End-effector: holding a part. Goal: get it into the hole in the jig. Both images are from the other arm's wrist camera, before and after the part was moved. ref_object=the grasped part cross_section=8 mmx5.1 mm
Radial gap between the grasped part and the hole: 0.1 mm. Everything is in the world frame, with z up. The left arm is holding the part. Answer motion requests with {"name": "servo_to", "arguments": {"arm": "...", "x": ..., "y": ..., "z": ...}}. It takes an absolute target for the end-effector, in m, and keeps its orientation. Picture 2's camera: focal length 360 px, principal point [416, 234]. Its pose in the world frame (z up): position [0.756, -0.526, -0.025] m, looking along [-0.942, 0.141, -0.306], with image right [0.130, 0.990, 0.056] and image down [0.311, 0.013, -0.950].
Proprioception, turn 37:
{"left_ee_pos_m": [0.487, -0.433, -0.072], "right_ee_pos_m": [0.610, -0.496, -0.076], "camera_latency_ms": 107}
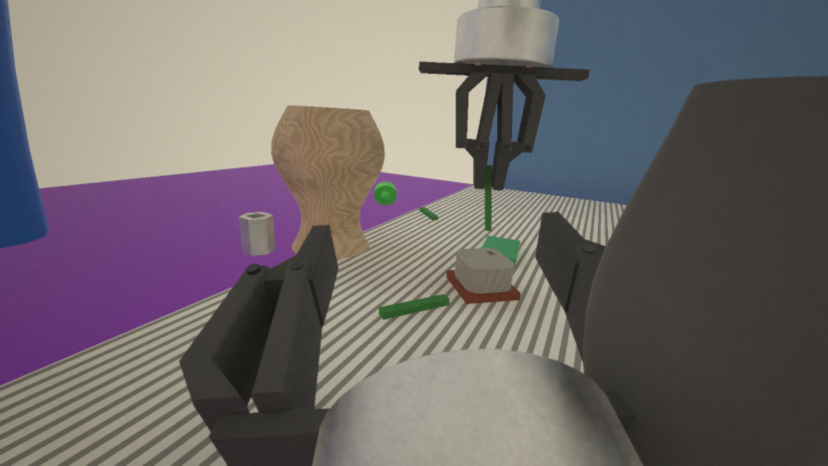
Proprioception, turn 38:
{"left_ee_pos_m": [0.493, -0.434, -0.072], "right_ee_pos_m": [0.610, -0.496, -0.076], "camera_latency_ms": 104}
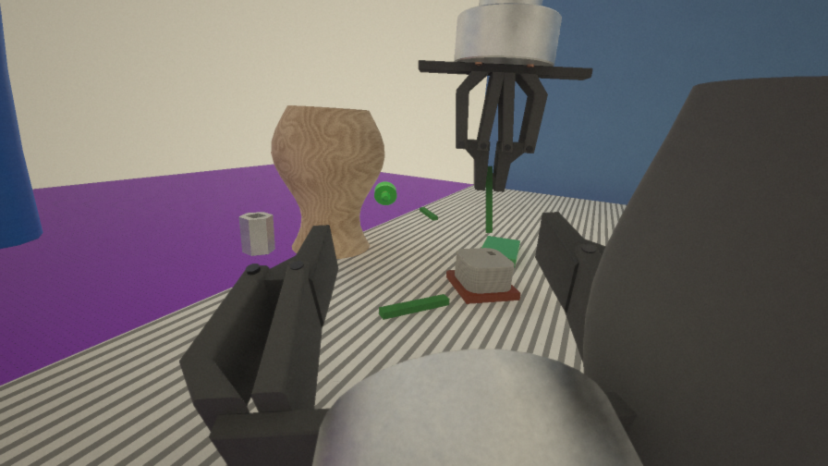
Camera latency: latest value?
104 ms
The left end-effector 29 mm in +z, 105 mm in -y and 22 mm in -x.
{"name": "servo_to", "arguments": {"arm": "left", "x": 0.471, "y": -0.539, "z": -0.043}}
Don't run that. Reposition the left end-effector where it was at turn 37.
{"name": "servo_to", "arguments": {"arm": "left", "x": 0.487, "y": -0.433, "z": -0.072}}
